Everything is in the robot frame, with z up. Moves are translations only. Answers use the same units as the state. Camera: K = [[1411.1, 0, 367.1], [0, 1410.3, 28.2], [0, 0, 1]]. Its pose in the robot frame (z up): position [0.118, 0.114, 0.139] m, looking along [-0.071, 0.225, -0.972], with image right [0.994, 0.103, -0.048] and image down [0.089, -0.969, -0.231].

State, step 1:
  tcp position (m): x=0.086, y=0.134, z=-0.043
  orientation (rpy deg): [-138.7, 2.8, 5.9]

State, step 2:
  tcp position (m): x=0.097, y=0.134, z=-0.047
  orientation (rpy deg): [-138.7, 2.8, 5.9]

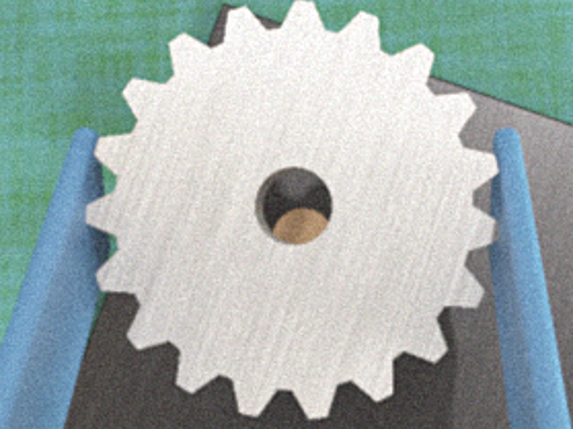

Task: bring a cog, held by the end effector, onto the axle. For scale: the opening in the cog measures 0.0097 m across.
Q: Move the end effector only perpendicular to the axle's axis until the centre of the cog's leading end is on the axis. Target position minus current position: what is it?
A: x=0.000, y=-0.003, z=0.000
